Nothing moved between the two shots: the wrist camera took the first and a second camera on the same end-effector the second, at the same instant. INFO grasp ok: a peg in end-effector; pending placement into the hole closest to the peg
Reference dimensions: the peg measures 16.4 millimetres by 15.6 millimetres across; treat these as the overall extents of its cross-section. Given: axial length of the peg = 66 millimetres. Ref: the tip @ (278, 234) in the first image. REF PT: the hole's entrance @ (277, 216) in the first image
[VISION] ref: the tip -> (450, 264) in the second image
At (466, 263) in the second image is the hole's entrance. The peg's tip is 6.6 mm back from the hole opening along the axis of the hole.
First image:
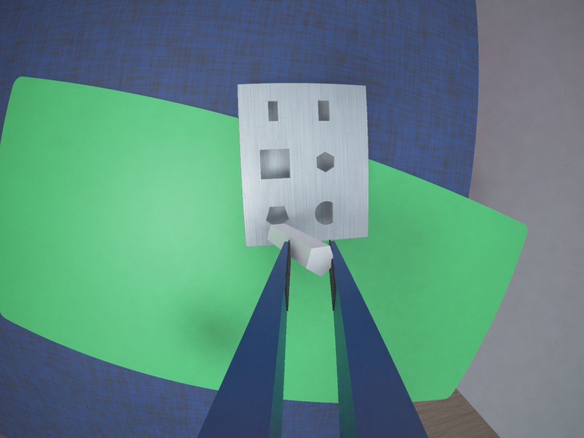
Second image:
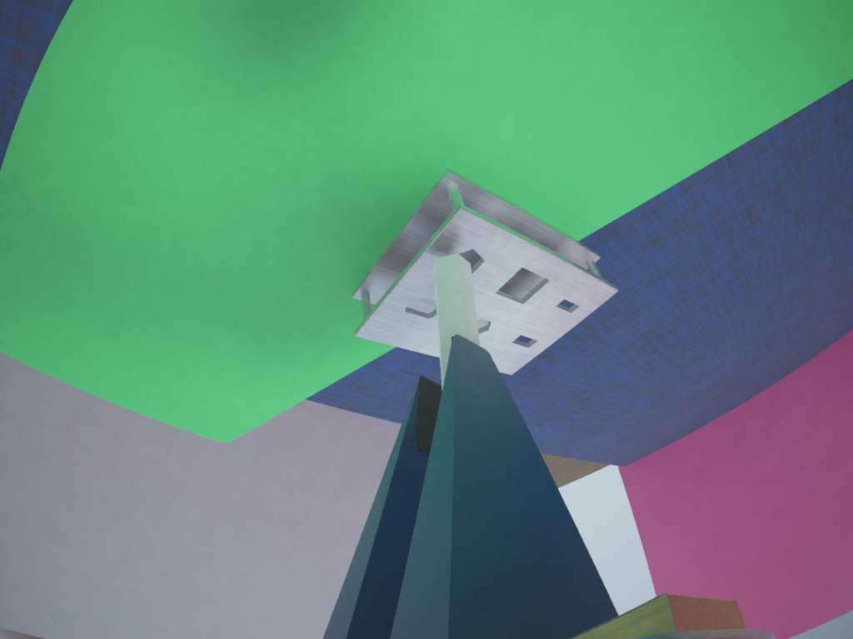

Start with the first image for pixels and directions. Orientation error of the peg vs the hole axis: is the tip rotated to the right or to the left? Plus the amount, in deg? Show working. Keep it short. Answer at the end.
Tip at (278, 234)
50 mm back along its center line: (307, 252)
If it were straight, that would be at (288, 257)
The difference has a component of 19.7 px to the right
At about 1.83 px/mm, that's 19.7 / 1.83 = 10.8 mm
Its back end leans asin(10.8 / 50) = 12° that way, so its tip points to the left
Final answer: 12° left
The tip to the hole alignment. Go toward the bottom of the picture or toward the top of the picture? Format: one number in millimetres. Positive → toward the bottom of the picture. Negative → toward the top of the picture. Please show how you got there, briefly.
Tip at (278, 234), hole at (277, 216)
Gap along the axis ≈ 6.6 mm
Pushed straight in, it lands at (277, 231)
Its miss has a component of 15.3 px toward the bottom of the picture
Scale that way ≈ 1.37 px/mm
Offset = 15.3 / 1.37 = 11.2 mm
Final answer: -11.2
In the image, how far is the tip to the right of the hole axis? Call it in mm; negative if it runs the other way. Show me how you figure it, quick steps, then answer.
Tip at (278, 234), hole at (277, 216)
Gap along the axis ≈ 6.6 mm
Pushed straight in, it lands at (277, 231)
Its miss has a component of 0.6 px to the left
Scale that way ≈ 1.4 px/mm
Offset = 0.6 / 1.4 = 0.4 mm
Final answer: -0.4
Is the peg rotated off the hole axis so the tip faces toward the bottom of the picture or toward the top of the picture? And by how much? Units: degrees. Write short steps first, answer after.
Tip at (278, 234)
50 mm back along its center line: (307, 252)
If it were straight, that would be at (288, 257)
The difference has a component of 3.3 px toward the top of the picture
At about 1.76 px/mm, that's 3.3 / 1.76 = 1.9 mm
Its back end leans asin(1.9 / 50) = 2° that way, so its tip points toward the bottom of the picture
Final answer: 2° down
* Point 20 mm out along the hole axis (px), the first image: (280, 222)
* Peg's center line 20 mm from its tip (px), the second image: (454, 305)
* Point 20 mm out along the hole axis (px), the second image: (475, 296)
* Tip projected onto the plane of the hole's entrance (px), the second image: (447, 253)
